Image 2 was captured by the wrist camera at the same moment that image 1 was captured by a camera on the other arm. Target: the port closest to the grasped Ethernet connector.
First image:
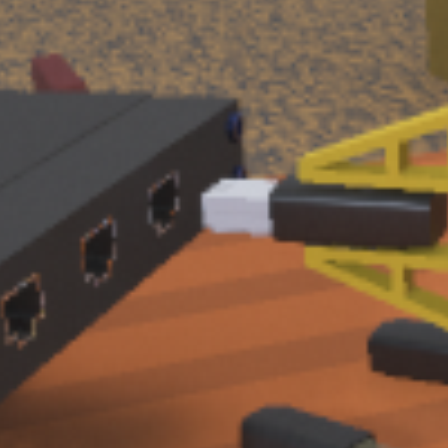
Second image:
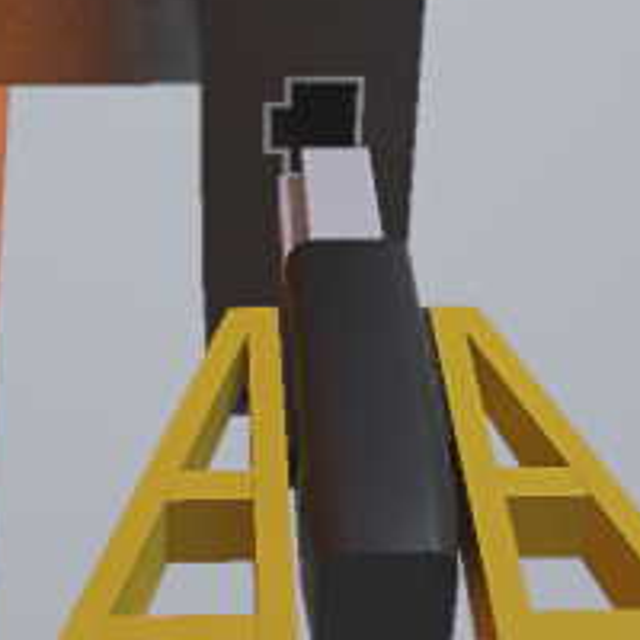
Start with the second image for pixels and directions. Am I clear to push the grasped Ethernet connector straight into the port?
Yes. It's lined up and straight, so guide it straight in.
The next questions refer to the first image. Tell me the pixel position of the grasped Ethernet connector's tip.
[213, 202]
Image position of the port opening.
[163, 199]
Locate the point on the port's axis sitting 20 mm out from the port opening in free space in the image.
[253, 204]
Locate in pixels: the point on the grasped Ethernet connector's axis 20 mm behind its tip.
[305, 207]
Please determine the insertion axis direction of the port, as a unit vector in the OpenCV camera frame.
[-0.95, -0.09, 0.31]
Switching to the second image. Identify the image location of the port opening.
[323, 127]
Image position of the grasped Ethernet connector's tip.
[332, 193]
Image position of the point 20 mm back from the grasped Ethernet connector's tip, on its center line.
[350, 335]
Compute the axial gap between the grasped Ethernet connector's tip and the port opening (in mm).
11 mm
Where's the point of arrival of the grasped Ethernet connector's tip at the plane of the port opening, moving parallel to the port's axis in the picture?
[324, 126]
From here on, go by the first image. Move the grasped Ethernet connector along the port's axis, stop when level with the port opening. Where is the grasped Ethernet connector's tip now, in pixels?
[163, 199]
